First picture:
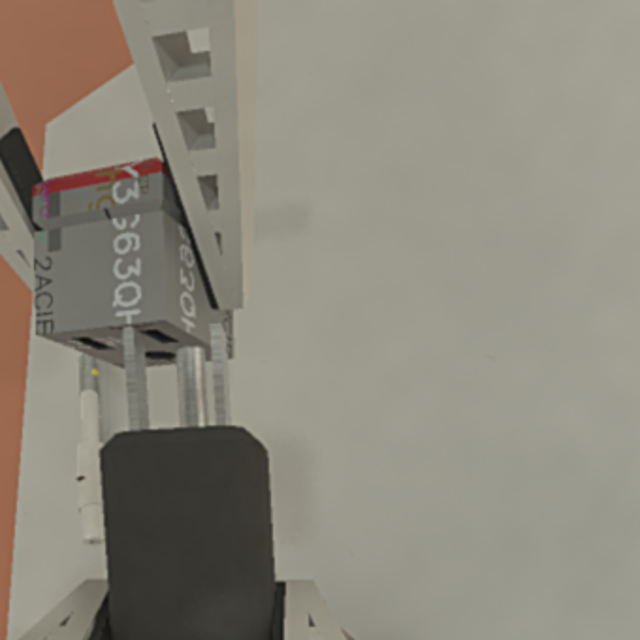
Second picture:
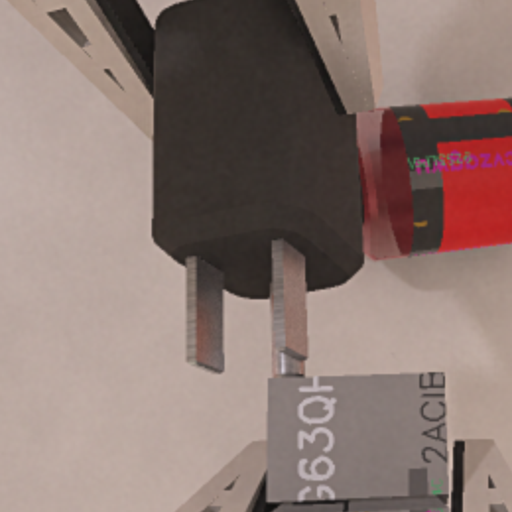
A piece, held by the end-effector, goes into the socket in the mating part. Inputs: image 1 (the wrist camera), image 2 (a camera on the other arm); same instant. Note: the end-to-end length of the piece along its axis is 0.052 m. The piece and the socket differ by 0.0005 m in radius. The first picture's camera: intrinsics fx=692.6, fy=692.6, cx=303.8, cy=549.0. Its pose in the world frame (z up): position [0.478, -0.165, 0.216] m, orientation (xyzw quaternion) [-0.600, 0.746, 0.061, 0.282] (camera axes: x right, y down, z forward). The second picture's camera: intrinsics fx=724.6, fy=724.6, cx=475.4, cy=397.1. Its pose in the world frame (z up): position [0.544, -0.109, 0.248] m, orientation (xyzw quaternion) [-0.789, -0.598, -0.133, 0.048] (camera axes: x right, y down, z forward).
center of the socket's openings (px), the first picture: [142, 347]
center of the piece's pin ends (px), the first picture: [182, 338]
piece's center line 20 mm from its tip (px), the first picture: [190, 466]
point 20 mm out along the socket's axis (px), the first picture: [144, 462]
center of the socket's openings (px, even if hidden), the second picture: [366, 394]
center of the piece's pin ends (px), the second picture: [268, 371]
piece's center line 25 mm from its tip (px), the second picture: [264, 206]
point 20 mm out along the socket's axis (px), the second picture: [364, 269]
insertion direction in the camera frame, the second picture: [0.05, 0.98, -0.19]
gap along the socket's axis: 1.9 mm
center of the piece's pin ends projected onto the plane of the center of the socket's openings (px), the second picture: [268, 384]
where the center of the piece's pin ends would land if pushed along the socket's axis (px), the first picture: [182, 326]
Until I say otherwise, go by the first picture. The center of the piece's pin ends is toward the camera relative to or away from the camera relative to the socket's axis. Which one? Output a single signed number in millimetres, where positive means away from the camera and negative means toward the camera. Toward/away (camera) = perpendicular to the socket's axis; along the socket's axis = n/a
-14.0
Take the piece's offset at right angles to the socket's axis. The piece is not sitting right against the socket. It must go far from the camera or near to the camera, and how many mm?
Far from the camera, by 14.0 mm.
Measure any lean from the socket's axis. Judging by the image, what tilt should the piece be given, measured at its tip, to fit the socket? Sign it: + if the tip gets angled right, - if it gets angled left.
2.5°
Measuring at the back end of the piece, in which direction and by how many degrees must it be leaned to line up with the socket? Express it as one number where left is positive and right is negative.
+2.5°
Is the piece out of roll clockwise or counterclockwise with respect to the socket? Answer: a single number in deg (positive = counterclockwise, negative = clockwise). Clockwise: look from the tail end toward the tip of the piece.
-16.6
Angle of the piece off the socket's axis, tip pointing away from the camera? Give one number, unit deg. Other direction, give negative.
-0.2
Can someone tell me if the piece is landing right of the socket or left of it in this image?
It's landing right of it.
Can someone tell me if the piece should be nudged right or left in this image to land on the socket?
It should be nudged left.
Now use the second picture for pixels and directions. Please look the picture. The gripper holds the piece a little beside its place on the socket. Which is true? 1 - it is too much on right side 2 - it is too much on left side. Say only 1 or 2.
2
